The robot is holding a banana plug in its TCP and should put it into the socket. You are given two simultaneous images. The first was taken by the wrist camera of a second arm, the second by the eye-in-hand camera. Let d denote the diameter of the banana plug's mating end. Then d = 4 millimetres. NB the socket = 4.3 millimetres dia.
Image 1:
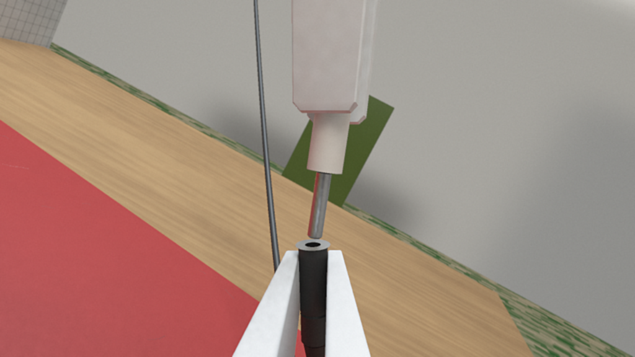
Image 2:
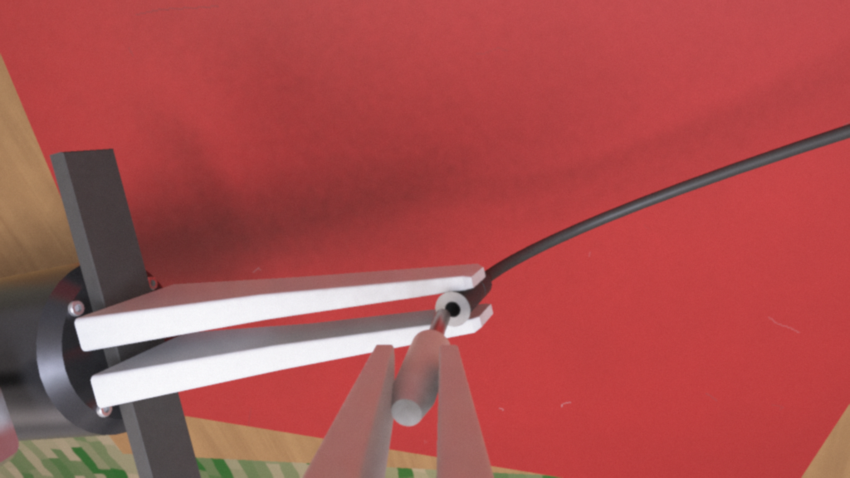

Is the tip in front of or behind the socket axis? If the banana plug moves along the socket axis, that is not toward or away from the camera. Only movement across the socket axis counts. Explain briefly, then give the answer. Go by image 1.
Image 1: tip at (314, 238), socket at (312, 244)
Image 2: tip at (443, 314), socket at (452, 309)
Let g be the gap along the axis, d the offset away from image 1's camera, and s the offset to the right in image 1
s ≈ 0.4 mm
In image 1 it looks 1.8 mm out along the axis: 0.95 g + 0.32 d = 1.8
In image 2 it looks 2.8 mm out along the axis: 0.4 g - 0.78 d + 0.48 s = 2.8
Solving: g = 2.6 mm, d = -2.0 mm
Answer: in front
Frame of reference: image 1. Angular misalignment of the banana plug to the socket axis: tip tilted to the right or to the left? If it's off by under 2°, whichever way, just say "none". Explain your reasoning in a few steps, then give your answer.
Tip at (314, 238)
30 mm back along its center line: (331, 125)
If it were straight, that would be at (311, 124)
The difference has a component of 19.5 px to the right
At about 3.9 px/mm, that's 19.5 / 3.9 = 5.0 mm
Its rear end leans asin(5.0 / 30) = 10° that way, so its tip points to the left
Answer: left
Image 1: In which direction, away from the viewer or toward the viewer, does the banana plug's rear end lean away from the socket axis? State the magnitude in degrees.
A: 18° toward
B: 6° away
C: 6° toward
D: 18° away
B
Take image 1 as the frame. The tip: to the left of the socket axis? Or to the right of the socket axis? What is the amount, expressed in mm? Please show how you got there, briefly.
Tip at (314, 238), socket at (312, 244)
Gap along the axis ≈ 2.5 mm
Pushed straight in, it lands at (314, 247)
Its miss has a component of 1.6 px to the right
Scale that way ≈ 3.73 px/mm
Offset = 1.6 / 3.73 = 0.4 mm
Answer: 0.4 mm right
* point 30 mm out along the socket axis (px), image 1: (310, 133)
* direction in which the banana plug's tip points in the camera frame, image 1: [-0.14, 0.99, 0.09]
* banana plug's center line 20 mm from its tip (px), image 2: (429, 351)
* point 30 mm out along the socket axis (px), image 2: (413, 347)
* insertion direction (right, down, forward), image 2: [0.32, -0.18, 0.93]
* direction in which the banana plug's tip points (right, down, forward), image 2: [0.18, -0.31, 0.93]
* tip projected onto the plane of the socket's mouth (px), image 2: (446, 312)
